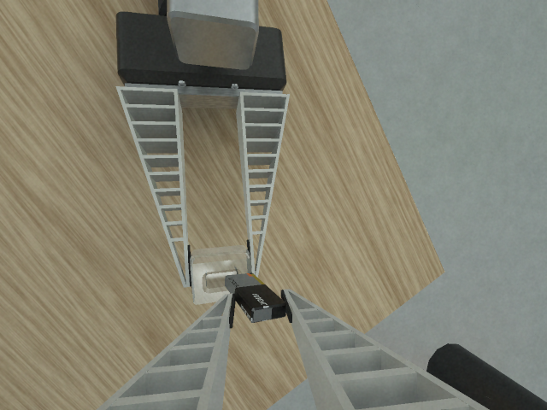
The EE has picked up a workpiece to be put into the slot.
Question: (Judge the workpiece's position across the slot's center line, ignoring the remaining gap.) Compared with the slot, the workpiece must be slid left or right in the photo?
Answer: Left

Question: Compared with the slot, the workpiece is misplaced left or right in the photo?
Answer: Right

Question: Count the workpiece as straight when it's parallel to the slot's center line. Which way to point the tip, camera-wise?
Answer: Away from the camera.

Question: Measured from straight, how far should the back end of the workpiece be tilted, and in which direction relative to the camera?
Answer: 5.0°, toward the camera

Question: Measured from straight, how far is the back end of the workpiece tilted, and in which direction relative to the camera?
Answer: 5.0°, away from the camera

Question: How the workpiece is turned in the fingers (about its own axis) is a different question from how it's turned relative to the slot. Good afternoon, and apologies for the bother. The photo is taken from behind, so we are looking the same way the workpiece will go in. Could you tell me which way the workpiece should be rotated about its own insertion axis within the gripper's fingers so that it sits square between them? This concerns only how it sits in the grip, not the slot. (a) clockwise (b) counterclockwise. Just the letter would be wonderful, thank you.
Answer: b

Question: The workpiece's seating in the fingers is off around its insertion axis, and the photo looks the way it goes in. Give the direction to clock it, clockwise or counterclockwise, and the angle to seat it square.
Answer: counterclockwise, 7.1°

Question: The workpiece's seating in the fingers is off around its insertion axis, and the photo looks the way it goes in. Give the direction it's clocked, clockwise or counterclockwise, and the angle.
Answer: clockwise, 7.1°

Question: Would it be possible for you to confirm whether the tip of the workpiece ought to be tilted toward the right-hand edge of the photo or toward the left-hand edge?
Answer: It ought to be tilted toward the right-hand edge.

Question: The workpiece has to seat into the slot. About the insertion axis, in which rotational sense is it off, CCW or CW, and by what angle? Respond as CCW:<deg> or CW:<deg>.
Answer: CW:6.2
